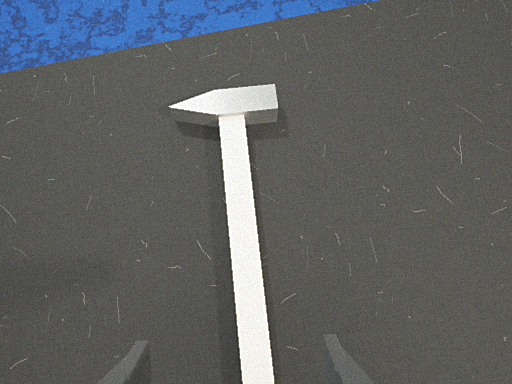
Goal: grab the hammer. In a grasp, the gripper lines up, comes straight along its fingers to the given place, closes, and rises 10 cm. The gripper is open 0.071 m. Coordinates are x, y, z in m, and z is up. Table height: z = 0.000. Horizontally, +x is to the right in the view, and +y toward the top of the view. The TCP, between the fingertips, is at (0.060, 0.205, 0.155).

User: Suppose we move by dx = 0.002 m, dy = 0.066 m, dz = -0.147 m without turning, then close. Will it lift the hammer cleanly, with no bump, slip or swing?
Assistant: No.

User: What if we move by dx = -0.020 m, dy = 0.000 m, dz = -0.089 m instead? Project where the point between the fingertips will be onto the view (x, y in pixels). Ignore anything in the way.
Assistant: (213, 339)

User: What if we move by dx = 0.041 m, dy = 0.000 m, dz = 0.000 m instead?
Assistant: (335, 358)
